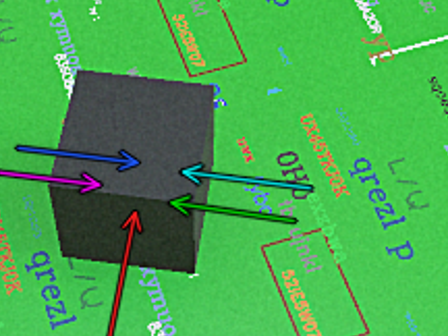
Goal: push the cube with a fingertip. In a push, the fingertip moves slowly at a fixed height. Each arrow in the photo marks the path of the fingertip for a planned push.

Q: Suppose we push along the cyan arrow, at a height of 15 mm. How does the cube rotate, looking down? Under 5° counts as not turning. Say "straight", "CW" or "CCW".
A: CCW
